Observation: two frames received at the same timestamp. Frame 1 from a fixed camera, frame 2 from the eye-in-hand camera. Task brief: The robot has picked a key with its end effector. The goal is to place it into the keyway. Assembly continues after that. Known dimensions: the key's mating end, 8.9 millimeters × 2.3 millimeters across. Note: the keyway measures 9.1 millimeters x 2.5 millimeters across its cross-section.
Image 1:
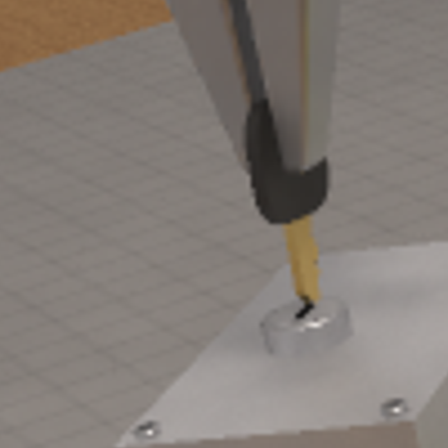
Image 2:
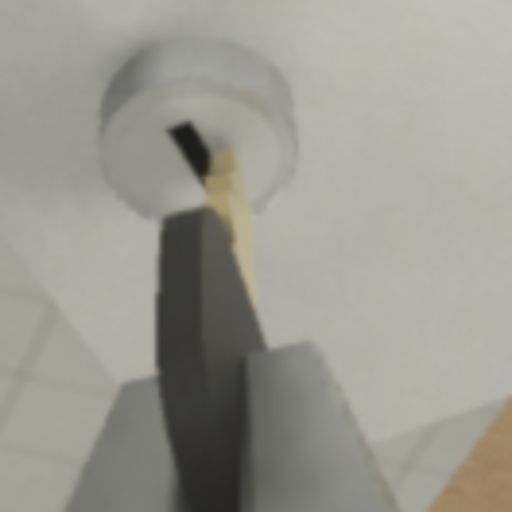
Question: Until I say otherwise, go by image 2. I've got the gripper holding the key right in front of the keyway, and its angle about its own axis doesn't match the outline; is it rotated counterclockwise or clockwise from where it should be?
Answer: It's rotated 10° clockwise from where it should be.

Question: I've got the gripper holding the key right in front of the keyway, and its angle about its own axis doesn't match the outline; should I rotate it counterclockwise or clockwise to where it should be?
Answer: Rotate it 10° counterclockwise.

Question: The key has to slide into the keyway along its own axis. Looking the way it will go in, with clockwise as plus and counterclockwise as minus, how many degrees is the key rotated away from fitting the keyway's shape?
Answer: +10°

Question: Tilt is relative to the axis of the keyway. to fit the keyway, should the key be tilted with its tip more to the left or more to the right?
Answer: left

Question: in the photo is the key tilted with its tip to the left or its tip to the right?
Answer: right

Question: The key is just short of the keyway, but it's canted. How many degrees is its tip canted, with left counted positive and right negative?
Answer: -2°

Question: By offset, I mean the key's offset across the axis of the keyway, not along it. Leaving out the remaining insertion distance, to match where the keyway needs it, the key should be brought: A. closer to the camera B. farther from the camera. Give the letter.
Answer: B

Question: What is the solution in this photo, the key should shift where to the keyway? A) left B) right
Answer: A

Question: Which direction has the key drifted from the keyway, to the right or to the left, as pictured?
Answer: It has drifted to the right.

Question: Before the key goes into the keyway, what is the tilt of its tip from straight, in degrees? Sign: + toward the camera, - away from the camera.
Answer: -6°

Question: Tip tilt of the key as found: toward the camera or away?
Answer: As found, the tip is tilted 6° away from the camera.
